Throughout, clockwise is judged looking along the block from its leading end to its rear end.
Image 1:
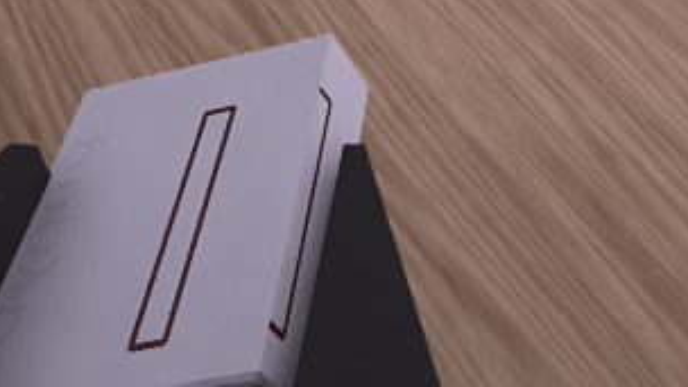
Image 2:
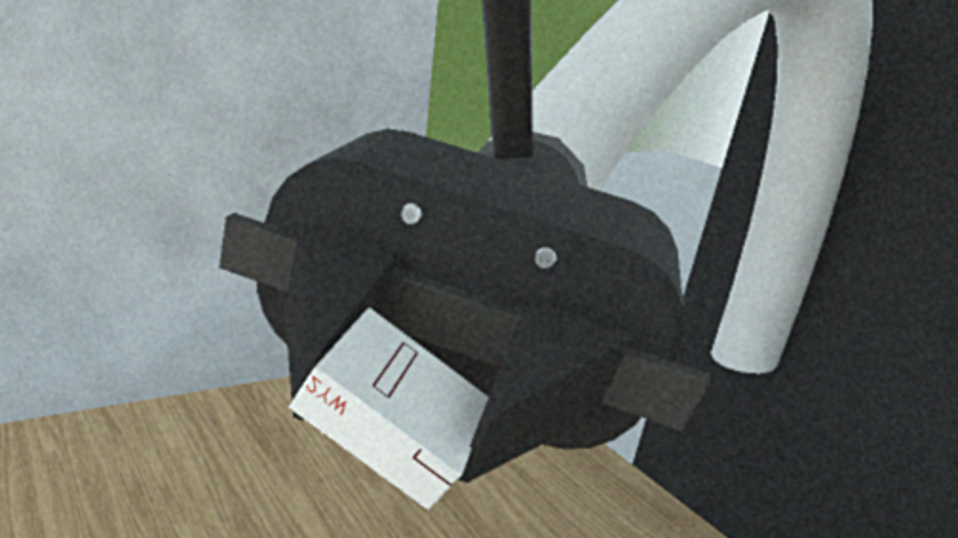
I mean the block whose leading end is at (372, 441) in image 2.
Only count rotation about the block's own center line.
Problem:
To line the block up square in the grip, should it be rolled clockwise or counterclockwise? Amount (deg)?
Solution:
19° counterclockwise
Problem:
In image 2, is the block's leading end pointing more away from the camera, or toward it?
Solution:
Toward
